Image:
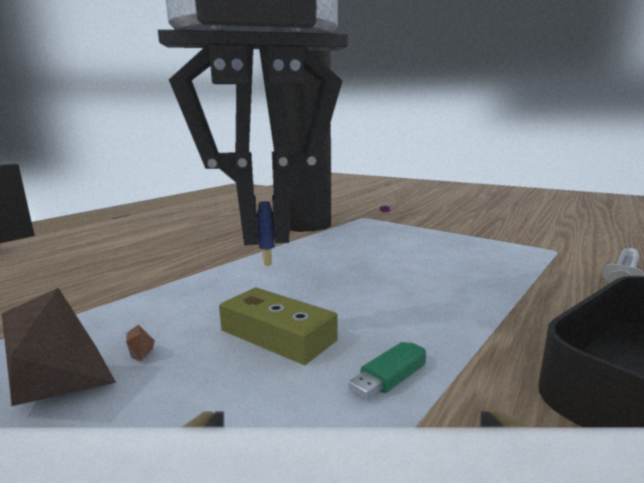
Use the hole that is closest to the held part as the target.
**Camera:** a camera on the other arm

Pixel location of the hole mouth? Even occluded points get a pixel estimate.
[276, 307]
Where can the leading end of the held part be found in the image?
[267, 264]
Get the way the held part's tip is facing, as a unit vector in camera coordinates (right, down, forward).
[0.01, 0.96, 0.29]
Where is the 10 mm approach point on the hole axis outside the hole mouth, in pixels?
[275, 292]
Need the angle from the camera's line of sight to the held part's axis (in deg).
70
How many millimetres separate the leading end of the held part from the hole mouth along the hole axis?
27.6 mm
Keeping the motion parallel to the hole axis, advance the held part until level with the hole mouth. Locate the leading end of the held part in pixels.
[269, 307]
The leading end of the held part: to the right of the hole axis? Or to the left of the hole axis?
Left
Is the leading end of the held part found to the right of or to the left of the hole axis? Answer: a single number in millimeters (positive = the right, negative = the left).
-3.6
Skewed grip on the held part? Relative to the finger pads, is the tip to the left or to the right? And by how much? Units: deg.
0°
